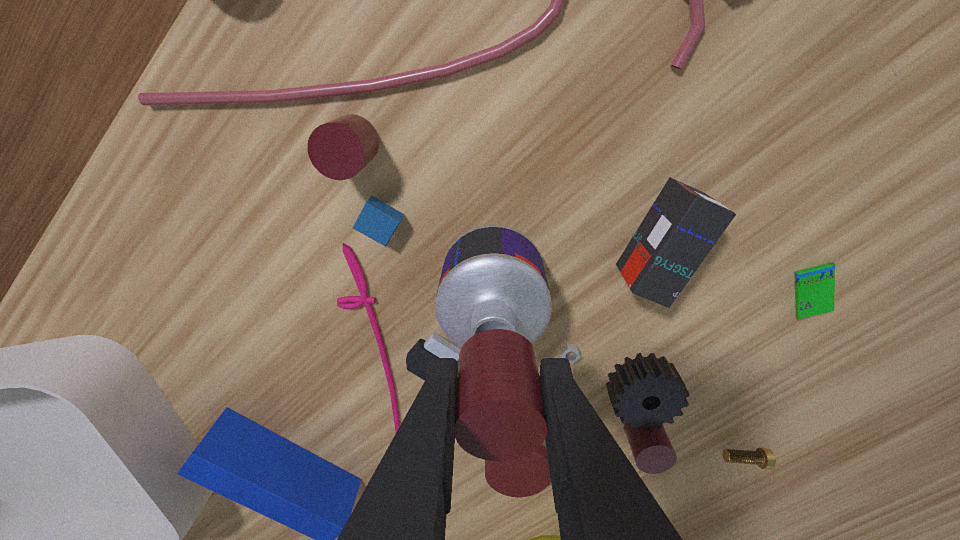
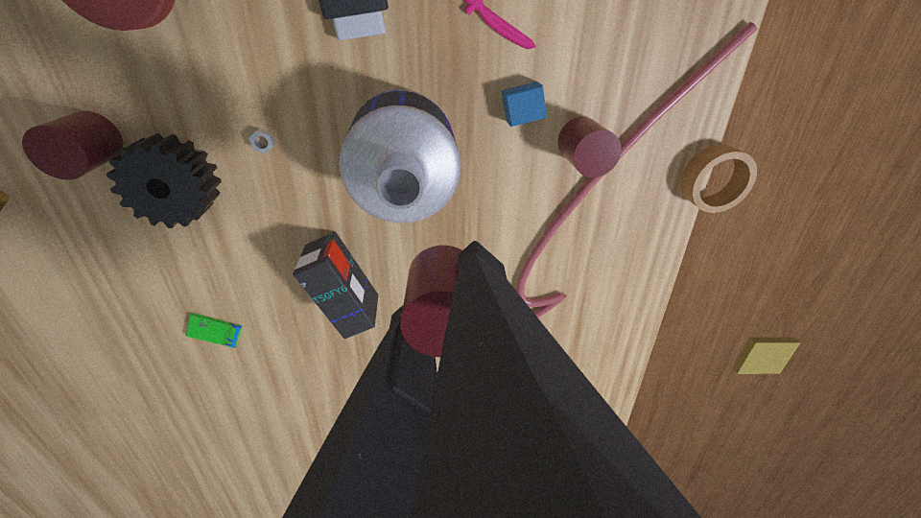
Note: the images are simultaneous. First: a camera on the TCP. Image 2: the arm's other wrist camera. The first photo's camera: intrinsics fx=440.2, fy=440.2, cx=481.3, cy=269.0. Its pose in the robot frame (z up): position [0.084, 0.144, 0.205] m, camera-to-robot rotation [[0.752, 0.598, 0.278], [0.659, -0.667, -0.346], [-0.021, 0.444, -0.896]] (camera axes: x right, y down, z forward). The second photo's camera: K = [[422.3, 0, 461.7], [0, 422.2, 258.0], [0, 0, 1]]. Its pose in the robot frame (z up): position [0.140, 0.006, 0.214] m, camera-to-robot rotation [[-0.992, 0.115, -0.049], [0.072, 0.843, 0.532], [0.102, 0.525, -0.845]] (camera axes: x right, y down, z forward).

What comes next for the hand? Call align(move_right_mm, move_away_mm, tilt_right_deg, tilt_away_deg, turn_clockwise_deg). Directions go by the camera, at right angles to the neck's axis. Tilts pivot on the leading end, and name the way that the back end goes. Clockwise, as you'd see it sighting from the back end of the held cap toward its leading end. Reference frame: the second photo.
align(-14.2, -14.6, 4, 3, 0)
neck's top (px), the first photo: (493, 336)
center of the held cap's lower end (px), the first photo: (497, 358)
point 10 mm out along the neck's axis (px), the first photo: (493, 352)
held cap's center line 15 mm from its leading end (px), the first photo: (499, 397)
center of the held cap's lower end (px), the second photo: (443, 275)
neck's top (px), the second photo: (400, 187)
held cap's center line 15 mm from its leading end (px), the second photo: (442, 302)
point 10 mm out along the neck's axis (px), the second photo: (399, 198)
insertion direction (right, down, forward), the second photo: [-0.10, -0.52, 0.85]
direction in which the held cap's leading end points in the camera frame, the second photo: [-0.03, -0.49, 0.87]
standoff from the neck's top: 40.2 mm
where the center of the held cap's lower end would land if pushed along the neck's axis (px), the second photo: (437, 220)
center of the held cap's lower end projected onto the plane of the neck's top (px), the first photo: (496, 292)
